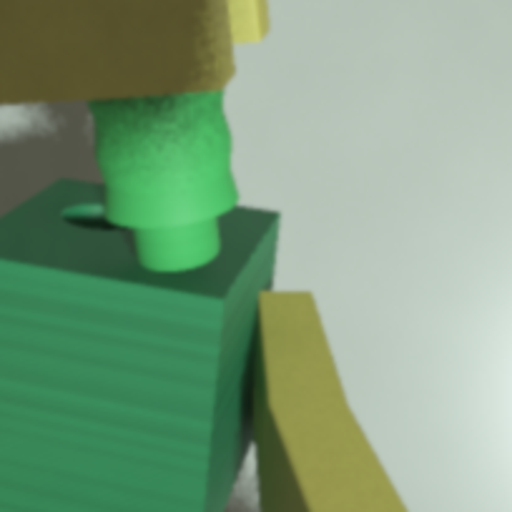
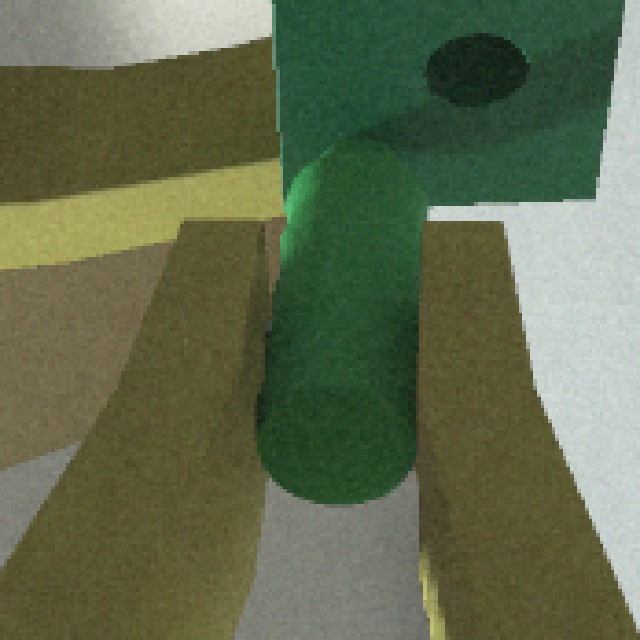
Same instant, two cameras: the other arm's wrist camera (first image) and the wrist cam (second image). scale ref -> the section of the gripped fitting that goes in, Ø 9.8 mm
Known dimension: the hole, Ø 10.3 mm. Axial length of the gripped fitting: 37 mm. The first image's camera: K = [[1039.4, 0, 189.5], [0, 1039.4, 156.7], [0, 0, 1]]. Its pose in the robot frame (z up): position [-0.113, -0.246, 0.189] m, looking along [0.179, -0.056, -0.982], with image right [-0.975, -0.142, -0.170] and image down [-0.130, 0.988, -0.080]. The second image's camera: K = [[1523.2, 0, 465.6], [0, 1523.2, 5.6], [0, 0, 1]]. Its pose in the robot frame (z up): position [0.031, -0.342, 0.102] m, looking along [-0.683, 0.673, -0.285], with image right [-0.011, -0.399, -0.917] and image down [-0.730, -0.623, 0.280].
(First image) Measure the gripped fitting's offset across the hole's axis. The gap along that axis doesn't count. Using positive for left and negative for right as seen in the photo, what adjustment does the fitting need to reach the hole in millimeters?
+10 mm
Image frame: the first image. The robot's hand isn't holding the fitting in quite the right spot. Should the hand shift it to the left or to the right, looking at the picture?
It should shift it to the left.
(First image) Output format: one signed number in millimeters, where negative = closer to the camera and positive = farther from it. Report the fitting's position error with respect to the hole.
-15
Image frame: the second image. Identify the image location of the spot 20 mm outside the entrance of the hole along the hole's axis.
[497, 228]
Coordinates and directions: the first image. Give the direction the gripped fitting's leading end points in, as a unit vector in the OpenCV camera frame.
[0.13, 0.95, 0.29]
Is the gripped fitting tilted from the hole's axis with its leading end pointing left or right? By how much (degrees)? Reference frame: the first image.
12 degrees right
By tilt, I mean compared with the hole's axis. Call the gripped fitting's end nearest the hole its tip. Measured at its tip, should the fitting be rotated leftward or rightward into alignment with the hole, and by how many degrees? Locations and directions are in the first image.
Leftward, 12°
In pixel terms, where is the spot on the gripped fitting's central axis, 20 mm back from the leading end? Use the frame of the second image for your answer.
[349, 305]
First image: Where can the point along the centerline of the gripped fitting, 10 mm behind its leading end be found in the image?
[166, 172]
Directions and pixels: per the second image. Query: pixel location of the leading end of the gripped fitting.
[360, 173]
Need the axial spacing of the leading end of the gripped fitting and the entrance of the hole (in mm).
1
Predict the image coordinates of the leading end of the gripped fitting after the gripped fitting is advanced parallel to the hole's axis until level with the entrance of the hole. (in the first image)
[177, 263]
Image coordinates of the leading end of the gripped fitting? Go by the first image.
[178, 254]
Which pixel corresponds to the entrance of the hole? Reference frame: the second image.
[476, 71]
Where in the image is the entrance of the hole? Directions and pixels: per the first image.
[101, 216]
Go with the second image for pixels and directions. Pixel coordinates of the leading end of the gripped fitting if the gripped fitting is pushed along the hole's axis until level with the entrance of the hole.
[360, 165]
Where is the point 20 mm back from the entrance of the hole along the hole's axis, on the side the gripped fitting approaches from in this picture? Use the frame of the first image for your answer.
[111, 63]
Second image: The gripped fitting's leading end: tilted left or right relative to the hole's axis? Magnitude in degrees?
4 degrees right
